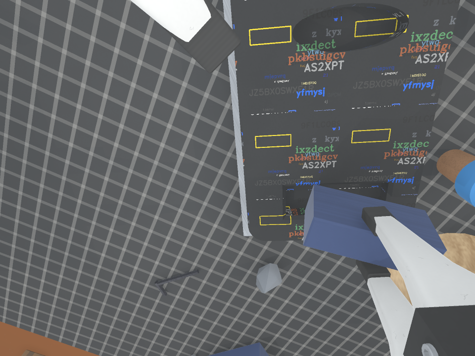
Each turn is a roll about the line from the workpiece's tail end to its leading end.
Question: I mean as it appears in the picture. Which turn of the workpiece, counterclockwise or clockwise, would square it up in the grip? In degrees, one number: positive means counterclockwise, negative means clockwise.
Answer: +13.6
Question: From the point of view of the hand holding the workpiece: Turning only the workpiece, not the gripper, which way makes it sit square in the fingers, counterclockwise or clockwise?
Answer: Counterclockwise
